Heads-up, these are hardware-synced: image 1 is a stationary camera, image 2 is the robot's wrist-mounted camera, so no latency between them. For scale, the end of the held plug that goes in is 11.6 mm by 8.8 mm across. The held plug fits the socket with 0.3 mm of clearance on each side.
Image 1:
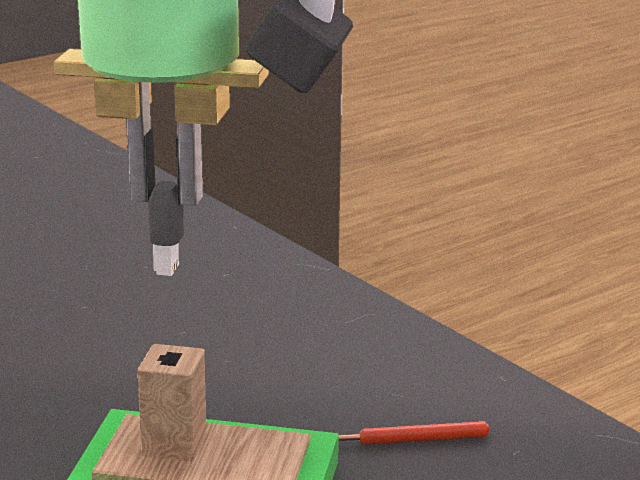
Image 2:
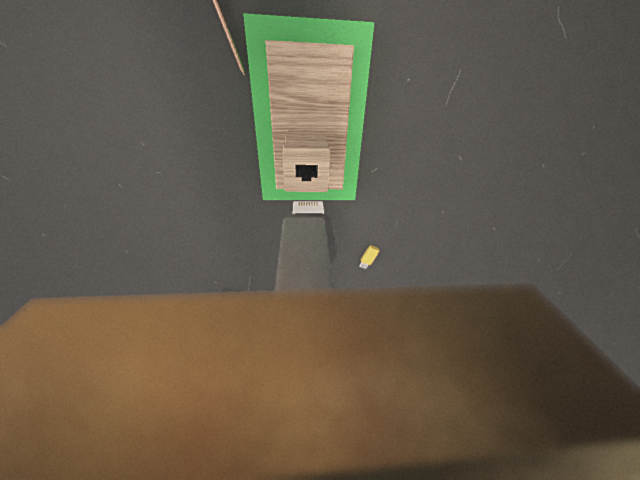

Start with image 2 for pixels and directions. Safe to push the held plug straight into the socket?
Yes. It's lined up and straight, so push it straight in.
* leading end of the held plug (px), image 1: (167, 270)
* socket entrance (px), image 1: (171, 359)
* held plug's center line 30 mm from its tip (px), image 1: (165, 206)
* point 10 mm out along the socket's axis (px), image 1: (170, 339)
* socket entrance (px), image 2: (306, 171)
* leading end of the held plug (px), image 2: (308, 208)
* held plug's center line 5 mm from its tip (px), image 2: (308, 214)
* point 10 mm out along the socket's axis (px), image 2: (306, 178)
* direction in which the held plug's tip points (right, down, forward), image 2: [-0.08, -0.54, 0.83]
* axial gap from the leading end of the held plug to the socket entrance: 44 mm
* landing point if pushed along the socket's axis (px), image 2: (306, 171)
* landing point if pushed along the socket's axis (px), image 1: (171, 358)
